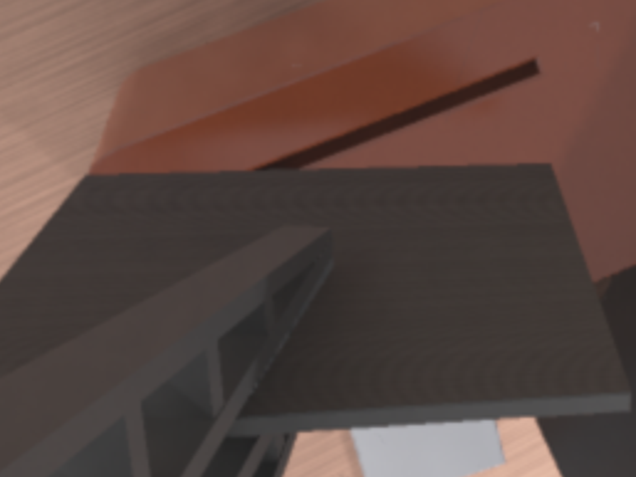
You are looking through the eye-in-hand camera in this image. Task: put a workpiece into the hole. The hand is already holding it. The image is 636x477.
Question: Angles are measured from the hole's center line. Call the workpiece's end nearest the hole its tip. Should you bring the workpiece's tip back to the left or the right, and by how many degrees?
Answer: The left, 8°
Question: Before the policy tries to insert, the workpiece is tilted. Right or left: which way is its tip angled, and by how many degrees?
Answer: Right, 8 degrees
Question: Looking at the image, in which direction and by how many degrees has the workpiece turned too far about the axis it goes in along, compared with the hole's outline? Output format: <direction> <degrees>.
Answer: clockwise 19
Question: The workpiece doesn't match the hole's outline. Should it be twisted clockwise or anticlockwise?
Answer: anticlockwise
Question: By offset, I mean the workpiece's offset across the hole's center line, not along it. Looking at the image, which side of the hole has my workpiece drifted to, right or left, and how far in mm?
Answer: Left, 3.9 mm
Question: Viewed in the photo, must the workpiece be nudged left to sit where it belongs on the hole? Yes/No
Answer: No
